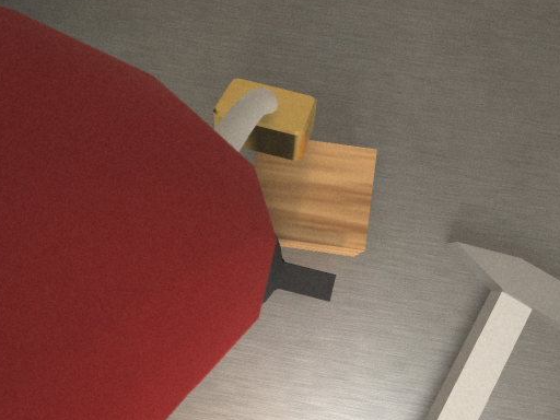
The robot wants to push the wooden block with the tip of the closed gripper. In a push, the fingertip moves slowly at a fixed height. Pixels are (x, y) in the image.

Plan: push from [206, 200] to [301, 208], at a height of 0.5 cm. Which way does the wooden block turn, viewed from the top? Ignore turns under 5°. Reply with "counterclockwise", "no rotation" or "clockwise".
no rotation
